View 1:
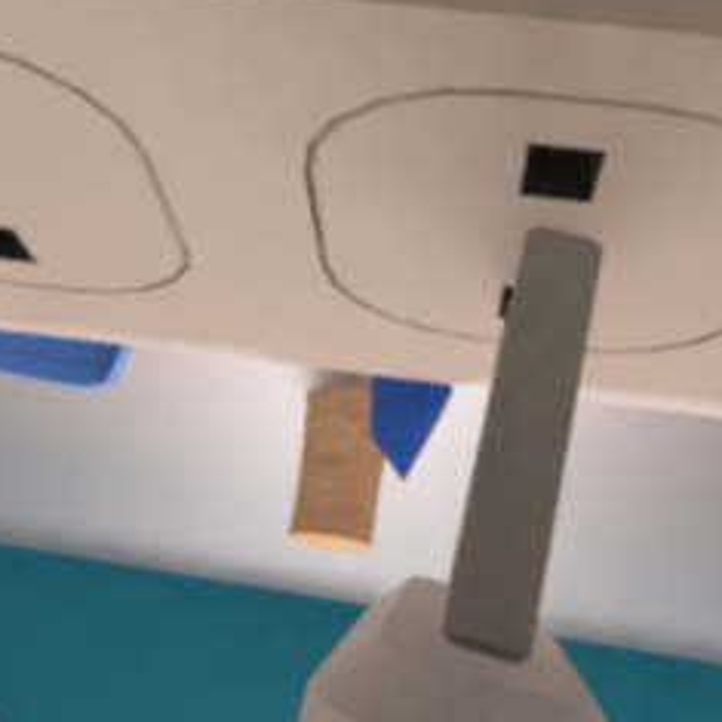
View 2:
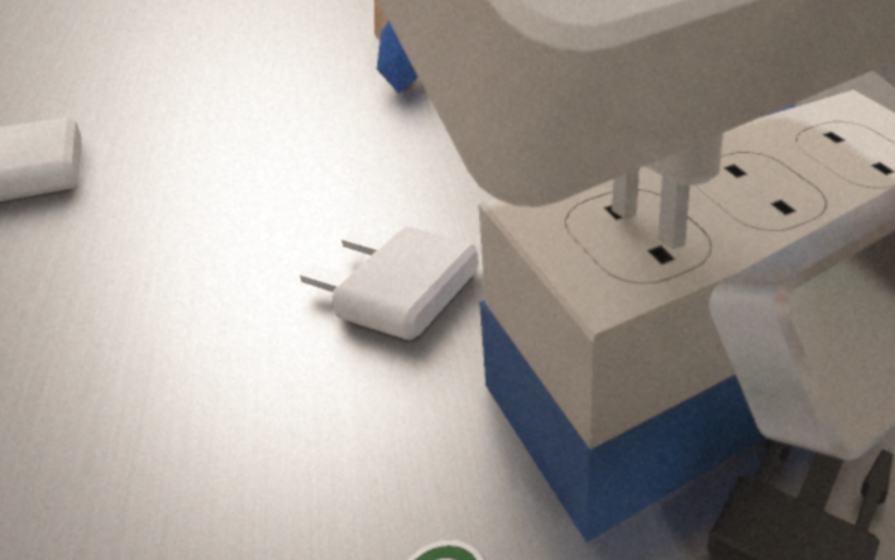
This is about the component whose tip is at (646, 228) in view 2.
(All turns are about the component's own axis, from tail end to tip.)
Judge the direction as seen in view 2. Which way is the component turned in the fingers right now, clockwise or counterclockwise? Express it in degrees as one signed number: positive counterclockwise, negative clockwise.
3
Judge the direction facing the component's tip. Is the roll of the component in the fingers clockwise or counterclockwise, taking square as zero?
Clockwise
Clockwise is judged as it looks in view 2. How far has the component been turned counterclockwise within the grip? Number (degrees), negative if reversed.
3
